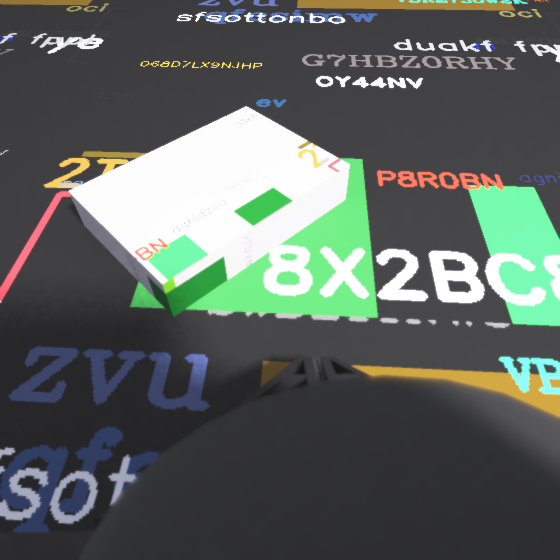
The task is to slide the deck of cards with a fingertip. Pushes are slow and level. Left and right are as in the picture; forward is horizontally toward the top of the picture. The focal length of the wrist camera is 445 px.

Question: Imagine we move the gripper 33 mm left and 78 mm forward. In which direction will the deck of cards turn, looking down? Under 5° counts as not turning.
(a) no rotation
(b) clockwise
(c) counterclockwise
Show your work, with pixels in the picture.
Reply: The push goes from [315, 377] to [223, 200].
In the picture, it goes mostly up.
The center of mass is at [215, 195]. Projected to the push's height, it's at [214, 189].
The push's line passes through the center of mass.
Pushing up, through the center of mass, slides it with almost no turn.
Answer: a

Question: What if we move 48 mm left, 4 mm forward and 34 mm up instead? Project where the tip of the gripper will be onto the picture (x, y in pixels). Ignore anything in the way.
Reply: [116, 293]

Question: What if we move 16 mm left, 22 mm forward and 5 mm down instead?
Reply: [262, 322]

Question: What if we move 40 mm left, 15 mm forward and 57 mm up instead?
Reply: [138, 183]

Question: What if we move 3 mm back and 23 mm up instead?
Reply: [321, 343]
